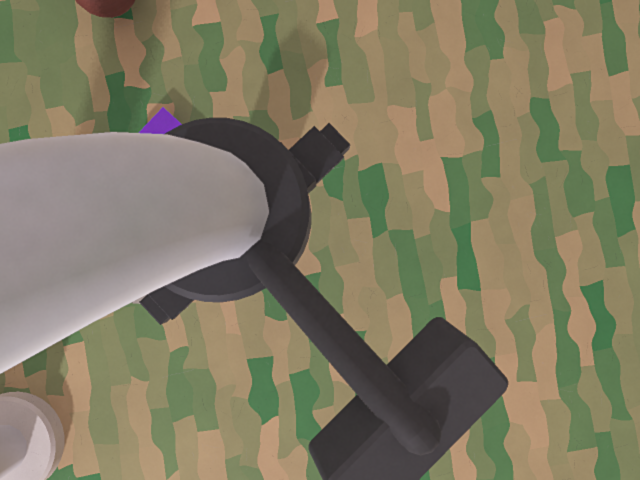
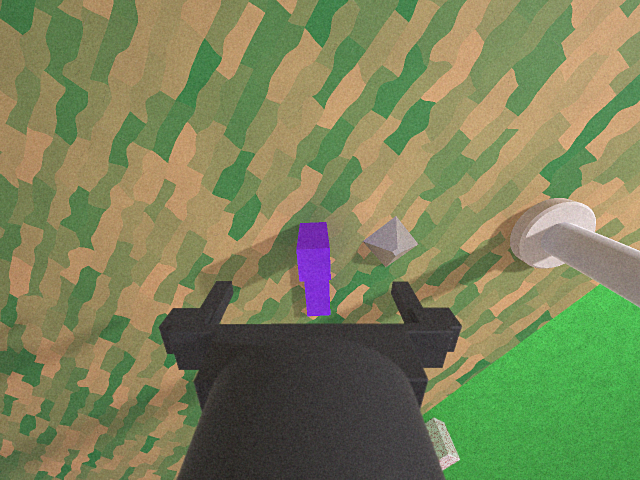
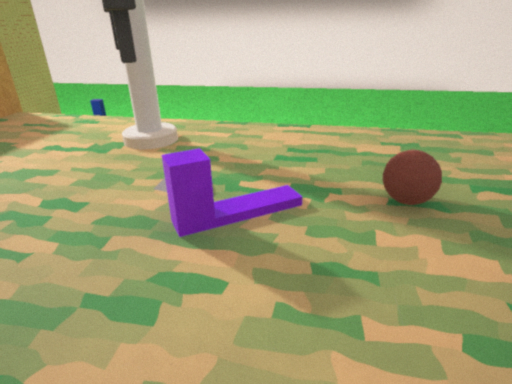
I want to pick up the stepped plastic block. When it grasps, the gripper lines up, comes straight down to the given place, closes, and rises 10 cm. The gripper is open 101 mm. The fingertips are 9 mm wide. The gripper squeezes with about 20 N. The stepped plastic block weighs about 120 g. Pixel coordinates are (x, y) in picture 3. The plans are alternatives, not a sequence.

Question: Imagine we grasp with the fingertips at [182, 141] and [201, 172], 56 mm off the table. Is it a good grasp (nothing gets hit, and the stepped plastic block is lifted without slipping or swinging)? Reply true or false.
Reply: false

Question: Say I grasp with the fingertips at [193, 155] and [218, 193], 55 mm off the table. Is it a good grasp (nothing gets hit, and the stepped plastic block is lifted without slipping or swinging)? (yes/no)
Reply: yes

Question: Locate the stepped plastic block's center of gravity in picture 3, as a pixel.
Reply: [209, 196]

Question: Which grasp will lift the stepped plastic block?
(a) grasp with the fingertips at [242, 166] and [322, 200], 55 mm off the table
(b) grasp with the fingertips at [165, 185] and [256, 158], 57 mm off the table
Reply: (b)

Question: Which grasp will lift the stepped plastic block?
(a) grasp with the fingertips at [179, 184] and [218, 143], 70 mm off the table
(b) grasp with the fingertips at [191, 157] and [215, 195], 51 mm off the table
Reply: (b)

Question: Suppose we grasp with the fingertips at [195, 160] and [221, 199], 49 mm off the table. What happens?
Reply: It's held firmly, and lifts cleanly.

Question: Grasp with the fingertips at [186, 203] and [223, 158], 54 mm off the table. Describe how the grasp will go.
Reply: It slips out as the fingers close.

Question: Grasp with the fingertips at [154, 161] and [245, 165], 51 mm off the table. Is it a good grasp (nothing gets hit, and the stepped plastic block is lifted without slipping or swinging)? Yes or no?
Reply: No

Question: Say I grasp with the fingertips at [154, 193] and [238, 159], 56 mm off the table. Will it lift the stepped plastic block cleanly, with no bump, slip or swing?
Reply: Yes
